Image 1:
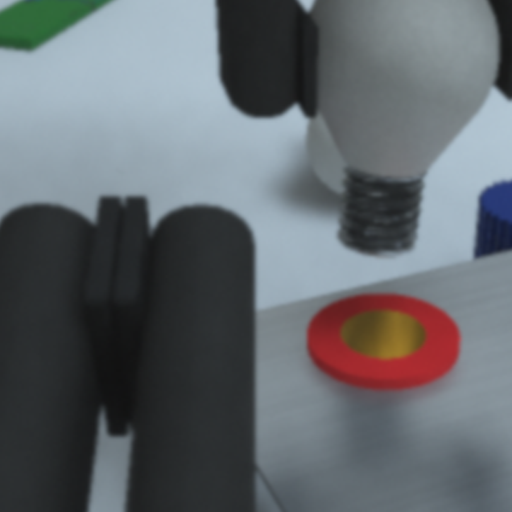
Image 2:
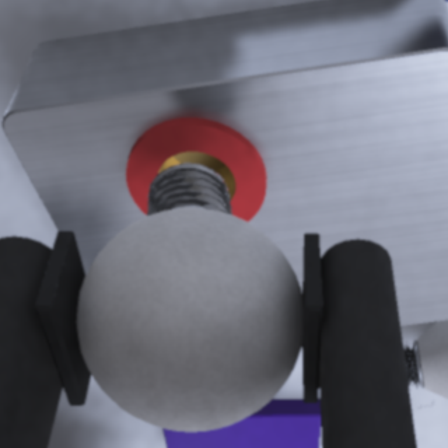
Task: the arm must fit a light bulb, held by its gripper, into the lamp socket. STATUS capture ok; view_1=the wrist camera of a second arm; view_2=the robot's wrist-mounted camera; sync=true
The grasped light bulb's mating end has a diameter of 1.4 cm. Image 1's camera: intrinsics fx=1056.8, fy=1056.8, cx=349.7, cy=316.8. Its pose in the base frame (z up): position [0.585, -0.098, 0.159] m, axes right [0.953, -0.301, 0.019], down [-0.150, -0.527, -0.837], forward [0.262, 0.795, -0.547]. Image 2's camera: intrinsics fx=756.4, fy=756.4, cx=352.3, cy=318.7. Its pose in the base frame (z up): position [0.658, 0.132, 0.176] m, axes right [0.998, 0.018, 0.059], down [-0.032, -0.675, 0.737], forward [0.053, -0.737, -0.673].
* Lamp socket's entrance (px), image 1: [383, 333]
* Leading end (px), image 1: [376, 242]
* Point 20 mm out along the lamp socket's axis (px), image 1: [388, 230]
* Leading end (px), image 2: [189, 197]
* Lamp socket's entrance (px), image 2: [197, 184]
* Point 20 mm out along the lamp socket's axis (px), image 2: [187, 255]
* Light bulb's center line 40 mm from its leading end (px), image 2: [196, 359]
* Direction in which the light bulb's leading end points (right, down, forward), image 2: [-0.18, -0.65, 0.73]
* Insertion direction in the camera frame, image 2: [-0.06, -0.74, 0.67]
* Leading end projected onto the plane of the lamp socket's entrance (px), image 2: [195, 150]
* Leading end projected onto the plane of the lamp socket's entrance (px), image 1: [373, 309]

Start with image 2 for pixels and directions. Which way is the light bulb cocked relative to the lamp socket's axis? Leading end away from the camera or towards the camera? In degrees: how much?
Away, 7°

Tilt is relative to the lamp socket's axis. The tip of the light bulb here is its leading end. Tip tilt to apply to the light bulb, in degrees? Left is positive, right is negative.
-5°

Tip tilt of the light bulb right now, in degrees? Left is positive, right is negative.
+5°

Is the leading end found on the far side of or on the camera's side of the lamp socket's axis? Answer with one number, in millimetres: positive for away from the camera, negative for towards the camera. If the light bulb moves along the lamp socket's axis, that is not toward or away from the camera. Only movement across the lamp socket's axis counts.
-8

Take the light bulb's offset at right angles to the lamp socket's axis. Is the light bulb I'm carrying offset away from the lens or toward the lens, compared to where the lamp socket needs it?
It's offset toward the lens.

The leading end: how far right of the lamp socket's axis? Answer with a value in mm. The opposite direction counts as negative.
-1

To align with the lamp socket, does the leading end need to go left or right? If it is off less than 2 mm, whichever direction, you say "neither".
neither

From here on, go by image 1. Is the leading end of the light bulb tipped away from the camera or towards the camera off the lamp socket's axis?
Towards

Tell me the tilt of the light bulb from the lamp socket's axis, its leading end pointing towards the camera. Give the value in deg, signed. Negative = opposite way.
8
